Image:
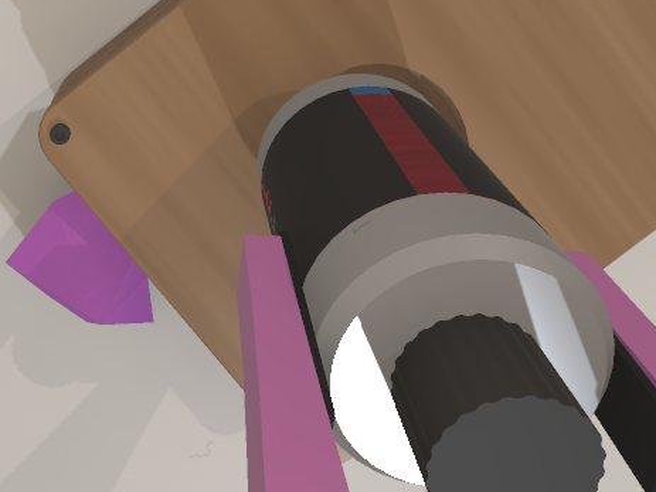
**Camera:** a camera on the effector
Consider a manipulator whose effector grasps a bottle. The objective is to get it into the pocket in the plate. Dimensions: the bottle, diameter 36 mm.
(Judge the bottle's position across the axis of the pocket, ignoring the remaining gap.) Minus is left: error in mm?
-7.7 mm
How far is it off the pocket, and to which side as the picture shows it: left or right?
7.7 mm to the left
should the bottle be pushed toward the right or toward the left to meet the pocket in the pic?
toward the right
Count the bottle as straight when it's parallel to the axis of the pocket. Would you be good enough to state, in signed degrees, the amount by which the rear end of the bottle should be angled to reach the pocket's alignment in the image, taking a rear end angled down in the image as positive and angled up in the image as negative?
-9°
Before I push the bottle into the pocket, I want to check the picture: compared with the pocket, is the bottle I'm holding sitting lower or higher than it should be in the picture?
higher
